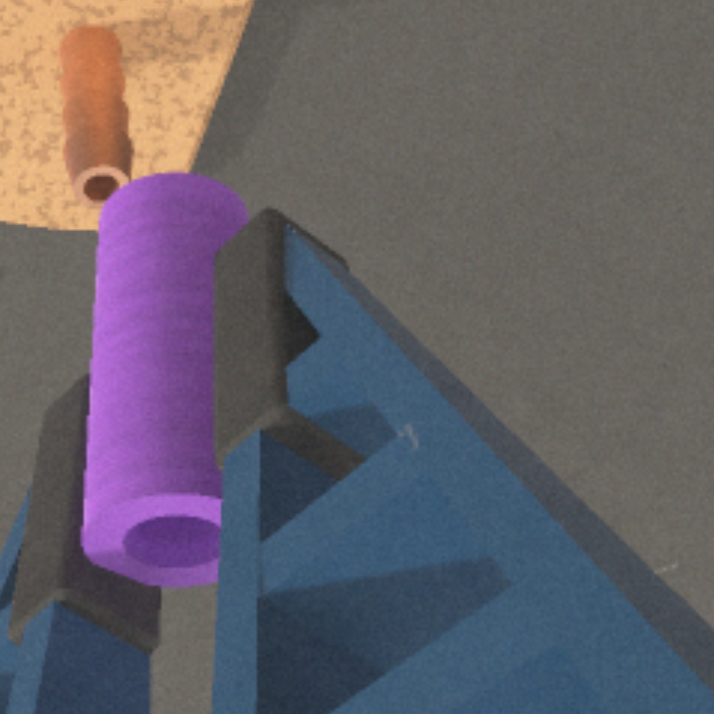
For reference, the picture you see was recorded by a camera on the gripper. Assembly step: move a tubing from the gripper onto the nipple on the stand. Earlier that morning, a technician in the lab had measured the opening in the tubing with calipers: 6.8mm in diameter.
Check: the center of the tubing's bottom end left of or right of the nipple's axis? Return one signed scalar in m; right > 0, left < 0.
+0.0057
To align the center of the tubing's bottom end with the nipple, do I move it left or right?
left
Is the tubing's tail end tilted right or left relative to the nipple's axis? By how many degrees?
left, 6°
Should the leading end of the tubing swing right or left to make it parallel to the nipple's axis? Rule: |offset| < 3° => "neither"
left
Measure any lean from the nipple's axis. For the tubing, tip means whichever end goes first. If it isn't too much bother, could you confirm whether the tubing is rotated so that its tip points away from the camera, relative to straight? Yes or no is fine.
No
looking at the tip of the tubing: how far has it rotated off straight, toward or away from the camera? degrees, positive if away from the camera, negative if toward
-6°
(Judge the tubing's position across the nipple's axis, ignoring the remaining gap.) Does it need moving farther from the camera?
Yes.
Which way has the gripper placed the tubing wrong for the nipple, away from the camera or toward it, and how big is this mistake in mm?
Toward the camera, 3.3 mm.
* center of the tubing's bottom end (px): (174, 220)
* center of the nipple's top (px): (101, 188)
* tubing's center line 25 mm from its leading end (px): (175, 516)
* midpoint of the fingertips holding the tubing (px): (190, 340)
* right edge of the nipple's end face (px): (130, 184)
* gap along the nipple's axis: 0.0088 m
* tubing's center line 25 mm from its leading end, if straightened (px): (214, 489)
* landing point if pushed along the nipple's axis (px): (163, 150)
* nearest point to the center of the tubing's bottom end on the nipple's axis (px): (107, 259)
